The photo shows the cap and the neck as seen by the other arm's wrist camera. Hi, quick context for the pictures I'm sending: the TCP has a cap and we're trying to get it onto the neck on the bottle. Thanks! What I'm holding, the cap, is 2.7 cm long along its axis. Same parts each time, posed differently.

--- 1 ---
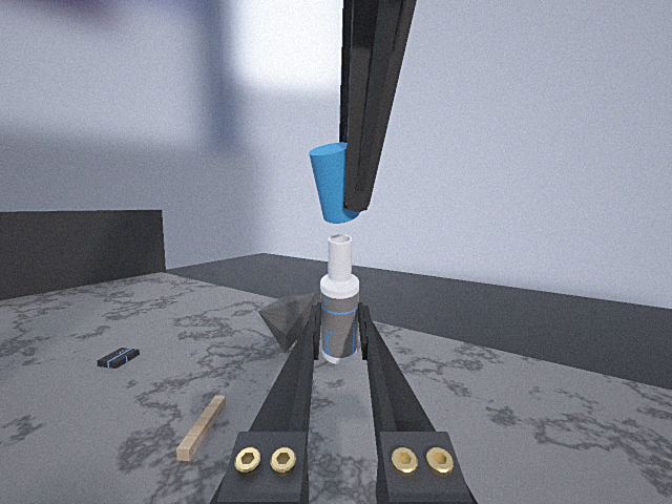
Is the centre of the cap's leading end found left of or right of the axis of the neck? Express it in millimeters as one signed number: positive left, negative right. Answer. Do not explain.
-1
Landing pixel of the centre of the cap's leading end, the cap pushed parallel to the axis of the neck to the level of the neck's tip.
(341, 243)
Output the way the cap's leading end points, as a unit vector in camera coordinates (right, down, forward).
[0.18, 0.84, 0.52]

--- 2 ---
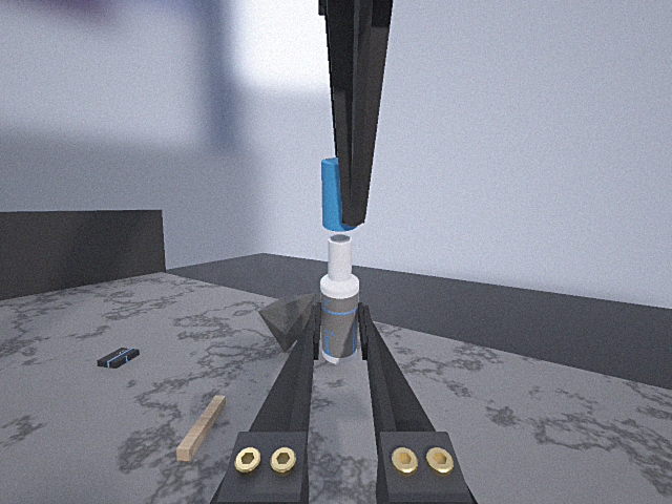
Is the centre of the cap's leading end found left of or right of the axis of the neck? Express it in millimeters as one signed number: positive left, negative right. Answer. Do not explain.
0
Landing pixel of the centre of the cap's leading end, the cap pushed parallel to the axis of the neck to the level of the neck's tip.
(340, 238)
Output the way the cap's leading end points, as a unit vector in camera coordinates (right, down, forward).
[0.00, 0.90, 0.44]

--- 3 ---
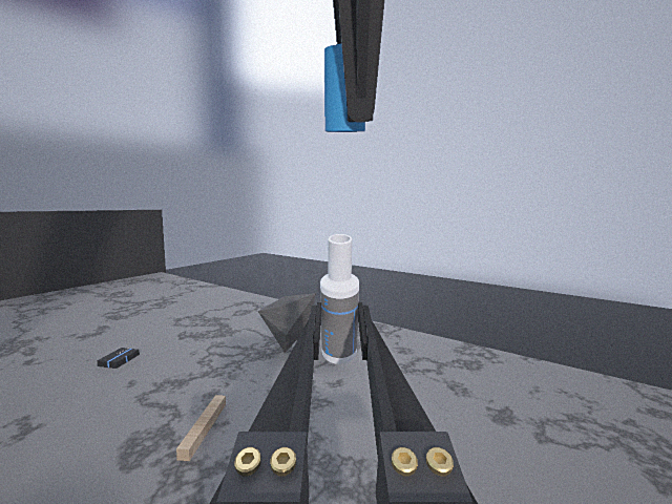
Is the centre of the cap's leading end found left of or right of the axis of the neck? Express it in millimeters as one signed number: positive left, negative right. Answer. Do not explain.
-2
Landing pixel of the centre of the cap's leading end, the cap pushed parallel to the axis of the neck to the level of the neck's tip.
(343, 238)
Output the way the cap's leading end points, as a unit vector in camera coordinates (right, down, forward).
[0.01, 0.95, 0.33]

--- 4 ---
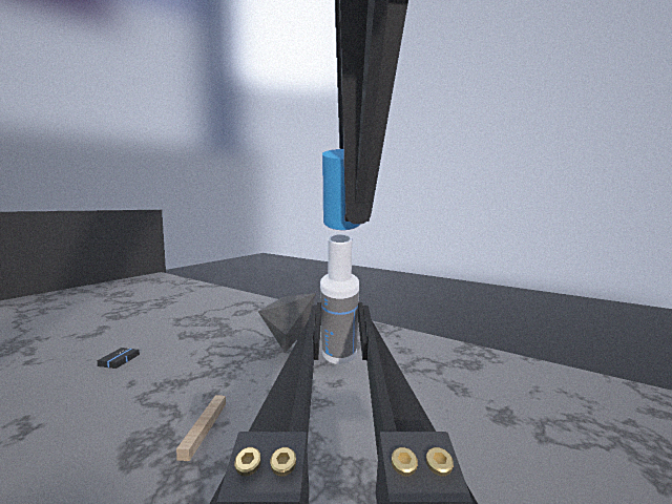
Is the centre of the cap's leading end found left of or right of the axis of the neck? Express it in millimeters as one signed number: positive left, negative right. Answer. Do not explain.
-1
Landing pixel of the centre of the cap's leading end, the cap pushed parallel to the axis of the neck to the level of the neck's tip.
(342, 246)
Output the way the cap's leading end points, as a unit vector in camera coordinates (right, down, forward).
[-0.01, 0.87, 0.50]
